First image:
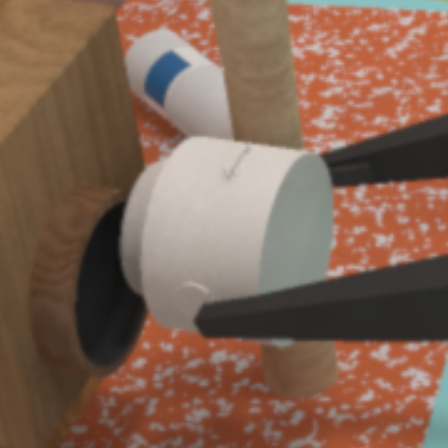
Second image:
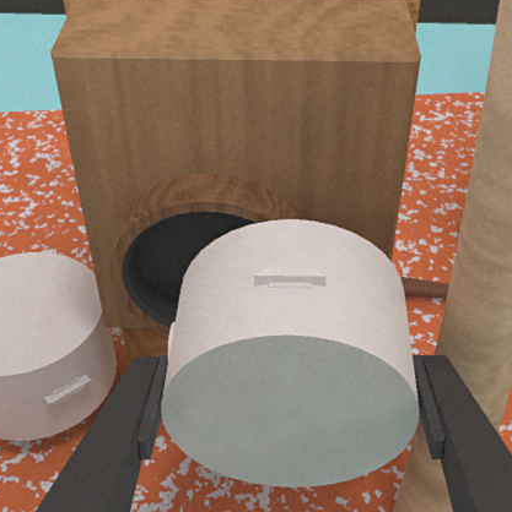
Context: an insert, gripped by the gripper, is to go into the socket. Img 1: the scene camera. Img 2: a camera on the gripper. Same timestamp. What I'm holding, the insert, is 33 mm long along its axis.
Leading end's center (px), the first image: (152, 227)
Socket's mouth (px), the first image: (115, 284)
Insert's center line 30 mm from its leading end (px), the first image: (285, 247)
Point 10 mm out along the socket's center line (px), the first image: (160, 290)
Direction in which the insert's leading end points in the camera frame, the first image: [-0.98, -0.14, 0.17]
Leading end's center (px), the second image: (292, 274)
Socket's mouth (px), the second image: (210, 278)
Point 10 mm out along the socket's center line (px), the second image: (206, 316)
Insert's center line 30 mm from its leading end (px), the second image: (289, 404)
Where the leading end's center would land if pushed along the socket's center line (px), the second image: (292, 268)
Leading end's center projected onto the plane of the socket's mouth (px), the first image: (144, 226)
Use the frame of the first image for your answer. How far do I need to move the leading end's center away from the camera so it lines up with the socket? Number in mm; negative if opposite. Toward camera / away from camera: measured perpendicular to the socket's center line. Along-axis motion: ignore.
-10.2
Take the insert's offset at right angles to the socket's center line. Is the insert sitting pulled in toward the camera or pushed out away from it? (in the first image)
Pushed out away from the camera, 10.2 mm.
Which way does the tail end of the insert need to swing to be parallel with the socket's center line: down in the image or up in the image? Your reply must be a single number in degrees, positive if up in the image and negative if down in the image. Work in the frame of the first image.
1
